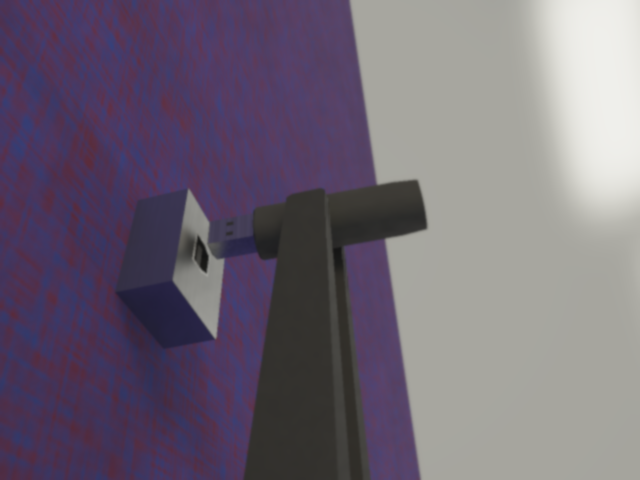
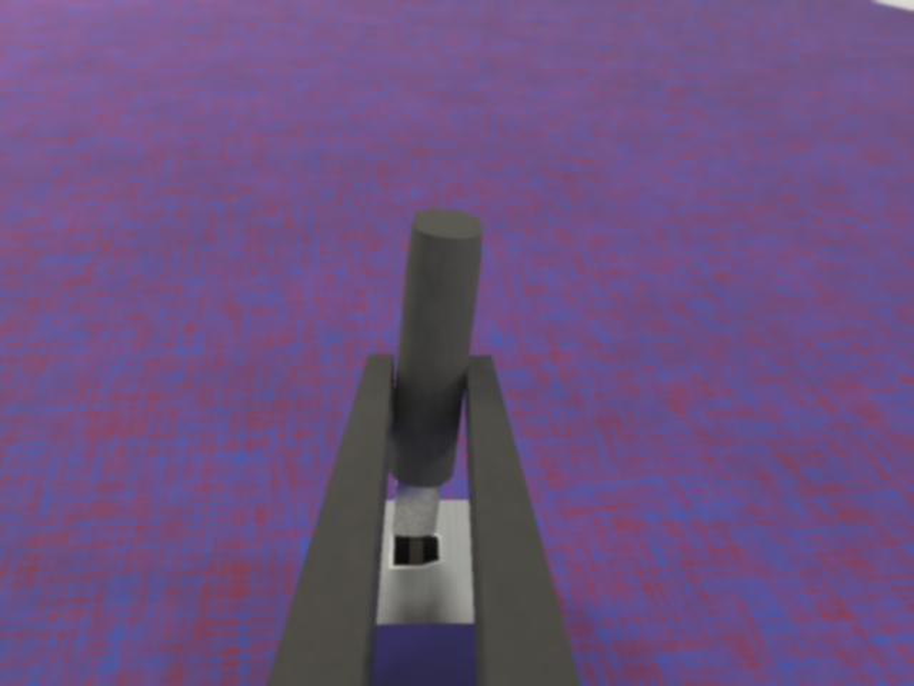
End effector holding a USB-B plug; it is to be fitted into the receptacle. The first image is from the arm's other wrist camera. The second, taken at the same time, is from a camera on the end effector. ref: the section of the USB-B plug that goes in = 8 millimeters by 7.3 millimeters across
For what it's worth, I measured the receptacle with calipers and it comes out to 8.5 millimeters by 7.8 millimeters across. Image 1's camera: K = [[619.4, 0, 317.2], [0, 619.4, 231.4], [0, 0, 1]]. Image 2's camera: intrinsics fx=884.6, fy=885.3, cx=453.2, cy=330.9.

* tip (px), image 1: (212, 242)
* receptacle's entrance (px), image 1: (201, 255)
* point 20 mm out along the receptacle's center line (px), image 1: (277, 239)
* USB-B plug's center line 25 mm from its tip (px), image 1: (308, 224)
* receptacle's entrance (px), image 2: (416, 548)
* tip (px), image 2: (413, 523)
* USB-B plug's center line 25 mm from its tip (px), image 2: (428, 395)
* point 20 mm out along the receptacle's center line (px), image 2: (417, 450)
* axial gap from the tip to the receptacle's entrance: 2.6 mm
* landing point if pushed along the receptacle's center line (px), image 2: (413, 535)
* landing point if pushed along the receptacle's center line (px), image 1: (202, 244)
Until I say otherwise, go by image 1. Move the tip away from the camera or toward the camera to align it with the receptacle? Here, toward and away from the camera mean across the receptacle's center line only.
toward
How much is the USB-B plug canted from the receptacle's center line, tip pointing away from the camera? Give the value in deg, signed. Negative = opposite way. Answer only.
-5
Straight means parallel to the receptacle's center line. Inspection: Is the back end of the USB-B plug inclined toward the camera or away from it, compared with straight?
The back end is inclined 5° away from the camera.
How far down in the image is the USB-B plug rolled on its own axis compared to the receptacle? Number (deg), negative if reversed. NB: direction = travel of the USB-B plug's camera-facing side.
-2
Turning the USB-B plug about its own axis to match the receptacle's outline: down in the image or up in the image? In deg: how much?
2 deg down
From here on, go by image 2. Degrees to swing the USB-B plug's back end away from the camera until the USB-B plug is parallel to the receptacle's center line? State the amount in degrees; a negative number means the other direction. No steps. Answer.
-3
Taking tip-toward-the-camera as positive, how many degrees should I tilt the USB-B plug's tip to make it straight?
-3 degrees
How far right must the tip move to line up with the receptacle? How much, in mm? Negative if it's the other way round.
0.4
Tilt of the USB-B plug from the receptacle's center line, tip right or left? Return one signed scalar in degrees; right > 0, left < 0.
-5
